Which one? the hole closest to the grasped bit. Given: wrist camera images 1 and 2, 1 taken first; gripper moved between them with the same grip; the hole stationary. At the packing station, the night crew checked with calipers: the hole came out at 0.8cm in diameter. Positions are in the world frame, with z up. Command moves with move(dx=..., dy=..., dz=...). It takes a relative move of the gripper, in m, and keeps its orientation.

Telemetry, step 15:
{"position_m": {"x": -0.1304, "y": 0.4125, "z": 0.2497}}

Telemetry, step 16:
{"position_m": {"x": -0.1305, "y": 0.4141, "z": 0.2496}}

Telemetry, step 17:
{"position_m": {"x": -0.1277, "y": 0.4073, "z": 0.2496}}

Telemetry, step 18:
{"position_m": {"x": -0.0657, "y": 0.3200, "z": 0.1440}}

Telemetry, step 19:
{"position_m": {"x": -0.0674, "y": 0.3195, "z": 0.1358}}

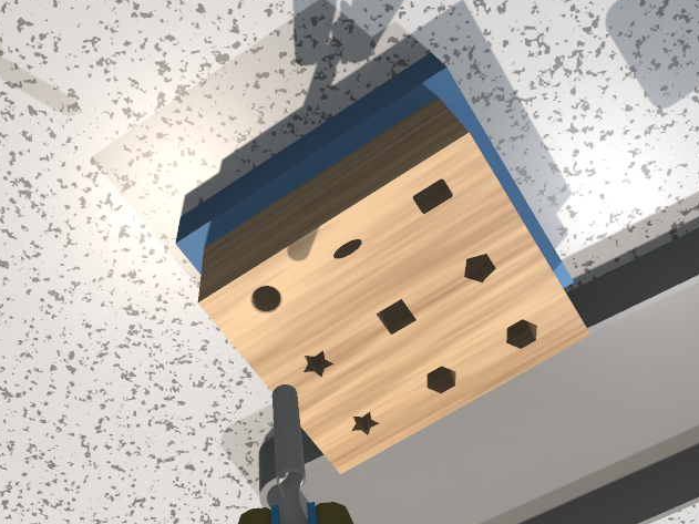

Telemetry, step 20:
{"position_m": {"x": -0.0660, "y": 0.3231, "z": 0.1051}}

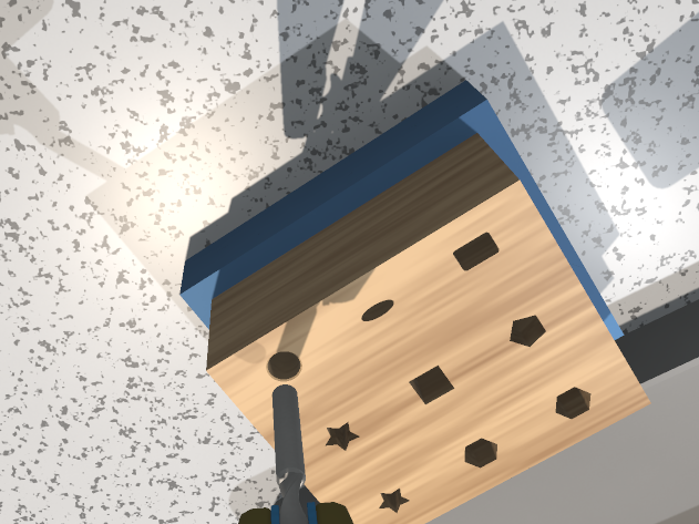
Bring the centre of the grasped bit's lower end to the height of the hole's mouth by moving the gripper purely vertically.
move(dx=0.0000, dy=0.0000, dz=-0.0103)

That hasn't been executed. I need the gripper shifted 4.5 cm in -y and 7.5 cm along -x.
move(dx=-0.0750, dy=-0.0450, dz=0.0000)
